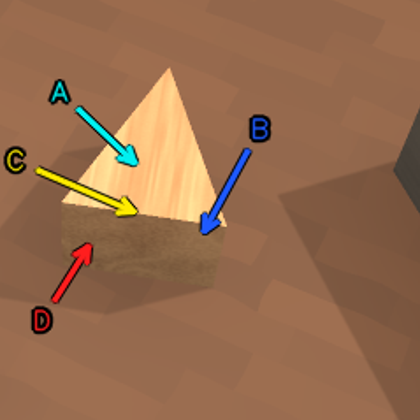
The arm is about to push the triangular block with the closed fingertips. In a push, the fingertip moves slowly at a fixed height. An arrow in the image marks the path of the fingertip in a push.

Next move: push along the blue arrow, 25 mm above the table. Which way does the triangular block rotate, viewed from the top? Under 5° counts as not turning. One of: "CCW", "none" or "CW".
CW
